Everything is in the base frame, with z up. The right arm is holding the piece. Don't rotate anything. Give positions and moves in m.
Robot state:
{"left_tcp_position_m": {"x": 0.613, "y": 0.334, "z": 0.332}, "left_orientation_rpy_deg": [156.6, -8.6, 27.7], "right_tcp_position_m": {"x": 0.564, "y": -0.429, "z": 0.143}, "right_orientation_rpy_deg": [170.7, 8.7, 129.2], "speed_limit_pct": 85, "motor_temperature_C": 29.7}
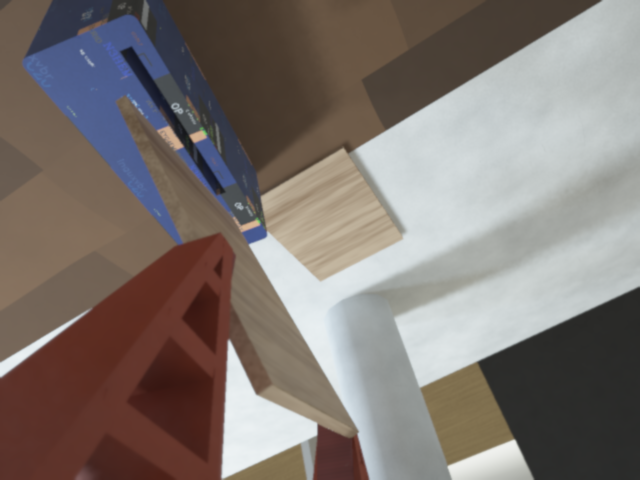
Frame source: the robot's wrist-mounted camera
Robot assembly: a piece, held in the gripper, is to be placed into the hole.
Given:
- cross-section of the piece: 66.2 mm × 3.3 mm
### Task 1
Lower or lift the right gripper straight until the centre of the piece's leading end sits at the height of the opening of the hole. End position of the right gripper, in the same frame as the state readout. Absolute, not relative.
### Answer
{"x": 0.564, "y": -0.429, "z": 0.120}
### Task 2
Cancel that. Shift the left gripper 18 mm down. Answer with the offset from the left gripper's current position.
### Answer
{"x": 0.000, "y": 0.000, "z": -0.018}
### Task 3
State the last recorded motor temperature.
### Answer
29.7 C
